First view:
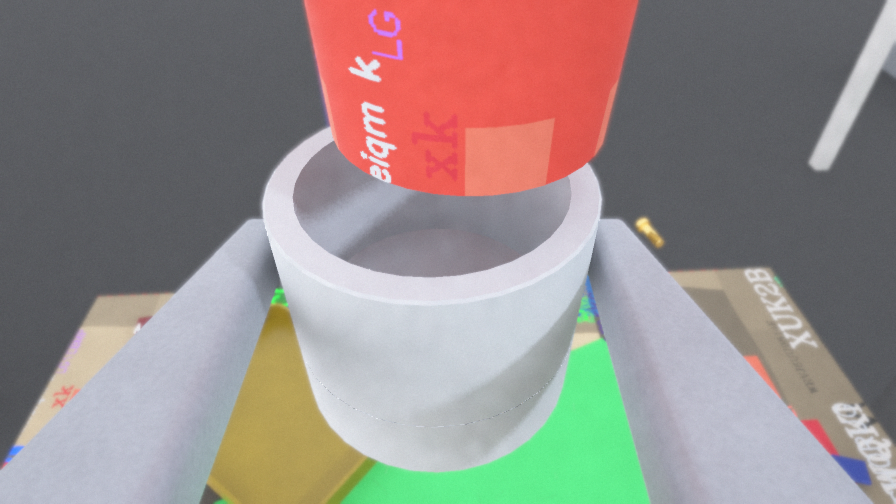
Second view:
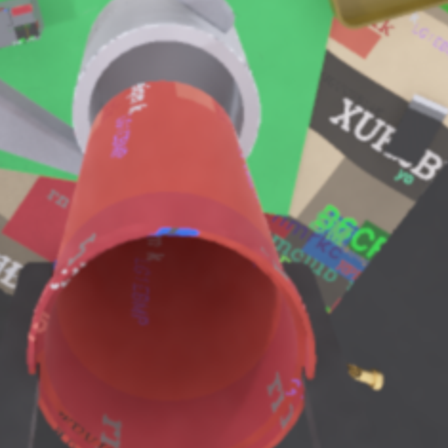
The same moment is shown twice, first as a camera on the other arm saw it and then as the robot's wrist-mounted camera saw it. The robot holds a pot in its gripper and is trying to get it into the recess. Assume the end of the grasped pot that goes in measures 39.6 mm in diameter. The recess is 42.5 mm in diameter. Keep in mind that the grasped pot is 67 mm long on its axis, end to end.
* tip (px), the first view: [467, 116]
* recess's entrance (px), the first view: [432, 181]
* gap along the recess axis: 9.7 mm

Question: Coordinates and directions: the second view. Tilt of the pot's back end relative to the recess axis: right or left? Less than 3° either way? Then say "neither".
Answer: neither
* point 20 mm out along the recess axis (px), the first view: [428, 54]
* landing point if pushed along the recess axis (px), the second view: [161, 134]
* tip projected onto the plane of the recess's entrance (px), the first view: [466, 172]
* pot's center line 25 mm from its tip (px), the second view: [164, 209]

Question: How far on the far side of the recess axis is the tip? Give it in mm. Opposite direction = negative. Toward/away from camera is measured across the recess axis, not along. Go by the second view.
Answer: 5.8
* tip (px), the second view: [162, 152]
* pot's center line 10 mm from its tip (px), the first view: [469, 48]
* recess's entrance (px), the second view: [166, 114]
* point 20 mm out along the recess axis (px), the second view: [168, 152]
